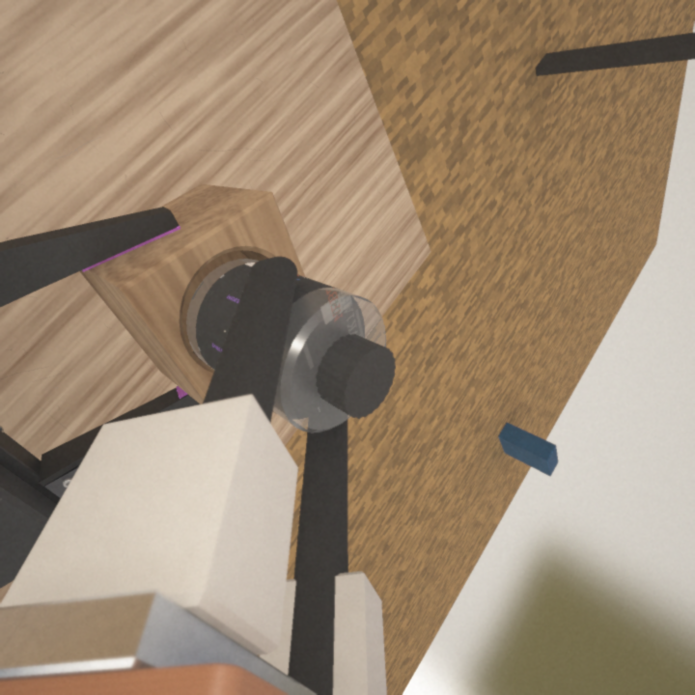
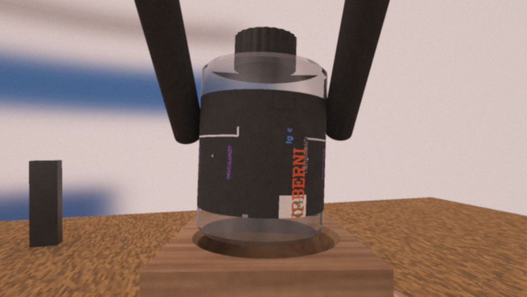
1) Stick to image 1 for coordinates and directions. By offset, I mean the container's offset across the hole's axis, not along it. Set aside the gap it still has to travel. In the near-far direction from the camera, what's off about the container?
It's too near the camera.
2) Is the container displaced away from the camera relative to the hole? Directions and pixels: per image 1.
No
